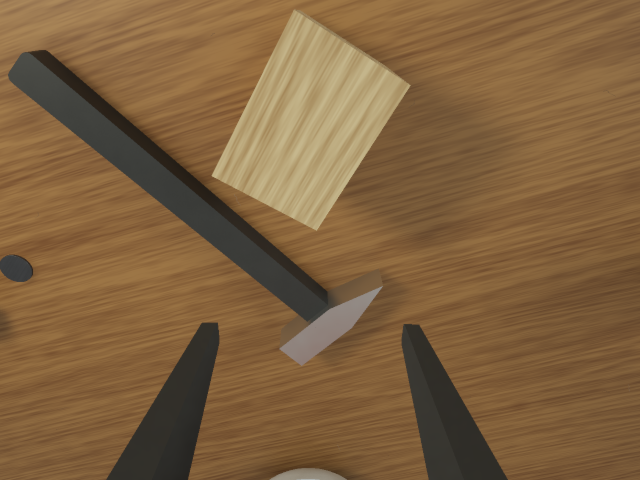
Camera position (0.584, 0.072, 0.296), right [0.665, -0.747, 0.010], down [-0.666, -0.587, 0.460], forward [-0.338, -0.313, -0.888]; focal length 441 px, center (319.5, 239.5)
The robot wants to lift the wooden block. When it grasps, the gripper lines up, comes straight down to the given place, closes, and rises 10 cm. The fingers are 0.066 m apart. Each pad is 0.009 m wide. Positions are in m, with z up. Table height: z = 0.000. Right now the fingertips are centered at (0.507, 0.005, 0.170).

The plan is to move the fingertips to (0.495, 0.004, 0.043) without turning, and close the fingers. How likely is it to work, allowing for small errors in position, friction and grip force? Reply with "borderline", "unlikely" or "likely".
unlikely

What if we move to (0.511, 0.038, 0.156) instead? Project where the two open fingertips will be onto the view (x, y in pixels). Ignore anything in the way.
(159, 251) and (343, 253)

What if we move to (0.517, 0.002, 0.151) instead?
(250, 288) and (418, 290)
